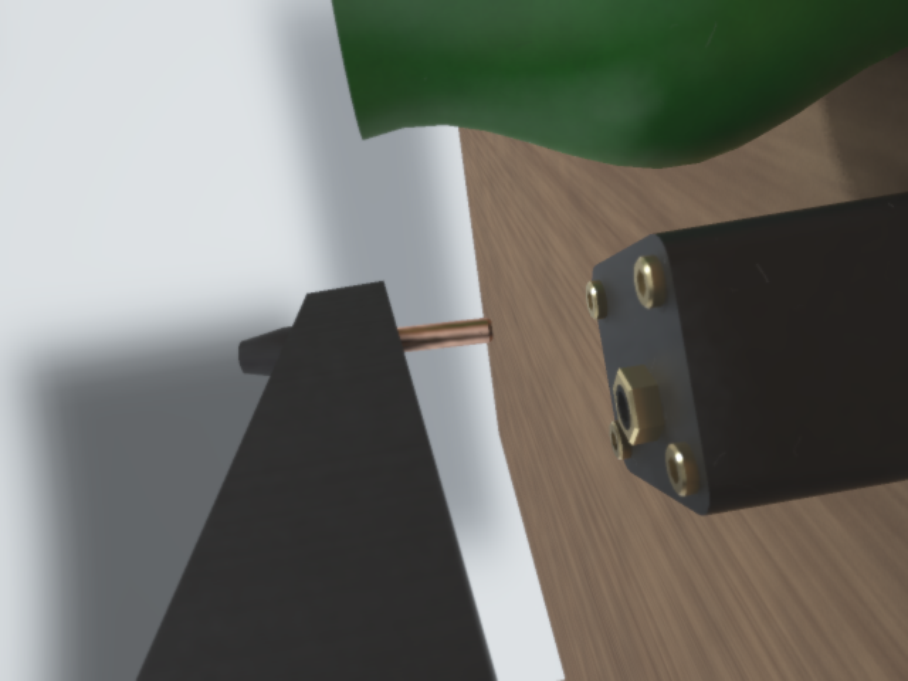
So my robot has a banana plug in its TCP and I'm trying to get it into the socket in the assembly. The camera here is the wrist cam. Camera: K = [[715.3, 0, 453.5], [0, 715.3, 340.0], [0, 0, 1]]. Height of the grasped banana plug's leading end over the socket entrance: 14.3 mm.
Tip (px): (492, 329)
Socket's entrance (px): (623, 407)
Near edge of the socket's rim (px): (627, 407)
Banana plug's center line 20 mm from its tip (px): (365, 343)
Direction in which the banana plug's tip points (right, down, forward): [0.99, -0.11, -0.05]
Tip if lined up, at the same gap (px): (517, 425)
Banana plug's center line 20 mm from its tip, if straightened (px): (365, 351)
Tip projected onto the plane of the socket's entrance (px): (582, 314)
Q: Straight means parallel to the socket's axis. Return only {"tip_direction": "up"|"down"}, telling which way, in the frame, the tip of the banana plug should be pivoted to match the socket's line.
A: {"tip_direction": "up"}
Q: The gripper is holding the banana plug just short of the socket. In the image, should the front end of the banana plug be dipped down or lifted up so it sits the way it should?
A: up
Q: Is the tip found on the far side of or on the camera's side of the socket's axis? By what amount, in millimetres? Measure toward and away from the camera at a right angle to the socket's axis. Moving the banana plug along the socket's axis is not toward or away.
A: 15 mm to the far side
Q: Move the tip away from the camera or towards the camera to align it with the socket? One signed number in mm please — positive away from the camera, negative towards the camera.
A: -15
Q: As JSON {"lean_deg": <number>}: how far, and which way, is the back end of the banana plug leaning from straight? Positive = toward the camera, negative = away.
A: {"lean_deg": -4}
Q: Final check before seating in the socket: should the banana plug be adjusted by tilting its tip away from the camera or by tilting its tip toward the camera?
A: It should be adjusted by tilting its tip 4° away from the camera.
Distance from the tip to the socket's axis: 21 mm
